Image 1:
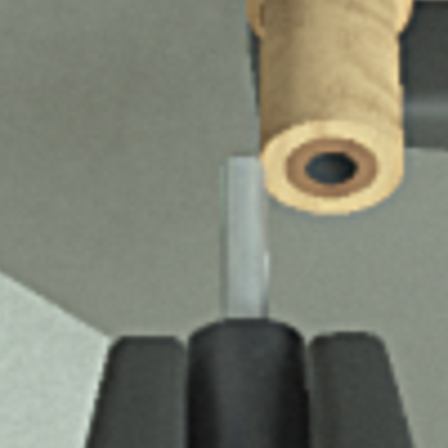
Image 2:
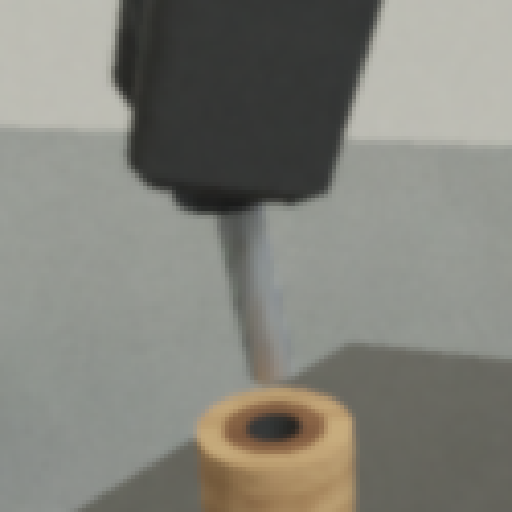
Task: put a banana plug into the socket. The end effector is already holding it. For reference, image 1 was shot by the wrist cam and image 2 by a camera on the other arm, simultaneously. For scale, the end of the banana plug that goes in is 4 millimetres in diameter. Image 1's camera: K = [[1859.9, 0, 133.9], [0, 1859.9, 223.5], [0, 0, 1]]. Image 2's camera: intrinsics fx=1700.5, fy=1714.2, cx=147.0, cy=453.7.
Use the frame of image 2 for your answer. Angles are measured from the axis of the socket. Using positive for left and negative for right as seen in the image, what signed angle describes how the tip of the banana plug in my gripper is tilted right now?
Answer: -8°
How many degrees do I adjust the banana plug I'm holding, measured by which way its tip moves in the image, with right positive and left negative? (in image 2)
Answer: -8°
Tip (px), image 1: (242, 162)
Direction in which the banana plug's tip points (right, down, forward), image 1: [0.01, -0.86, 0.51]
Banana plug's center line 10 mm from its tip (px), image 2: (252, 273)
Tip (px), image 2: (273, 376)
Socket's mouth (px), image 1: (331, 168)
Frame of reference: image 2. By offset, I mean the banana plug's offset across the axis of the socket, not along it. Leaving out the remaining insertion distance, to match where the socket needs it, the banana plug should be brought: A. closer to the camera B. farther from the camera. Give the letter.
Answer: A
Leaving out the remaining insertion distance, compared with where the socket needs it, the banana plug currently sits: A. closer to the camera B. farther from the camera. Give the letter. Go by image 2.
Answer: B
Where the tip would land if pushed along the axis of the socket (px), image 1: (242, 160)
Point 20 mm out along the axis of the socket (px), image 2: (263, 196)
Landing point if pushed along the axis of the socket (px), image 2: (273, 379)
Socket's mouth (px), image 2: (274, 427)
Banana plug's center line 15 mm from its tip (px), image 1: (245, 313)
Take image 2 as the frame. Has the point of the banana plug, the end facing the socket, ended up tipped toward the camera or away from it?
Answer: Away from it
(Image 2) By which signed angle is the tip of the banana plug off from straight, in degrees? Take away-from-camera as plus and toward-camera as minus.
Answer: +3°
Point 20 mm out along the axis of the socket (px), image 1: (334, 355)
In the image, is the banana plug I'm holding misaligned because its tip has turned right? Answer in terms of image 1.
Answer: No
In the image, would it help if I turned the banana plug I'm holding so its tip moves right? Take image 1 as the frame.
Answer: Yes
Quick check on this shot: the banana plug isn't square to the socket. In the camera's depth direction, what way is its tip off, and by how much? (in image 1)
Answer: Toward the camera, 8°
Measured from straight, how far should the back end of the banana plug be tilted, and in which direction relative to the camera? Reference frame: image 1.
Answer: 8°, toward the camera
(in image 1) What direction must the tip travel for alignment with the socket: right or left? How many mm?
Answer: 7.8 mm right
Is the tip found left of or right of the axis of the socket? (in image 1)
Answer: Left
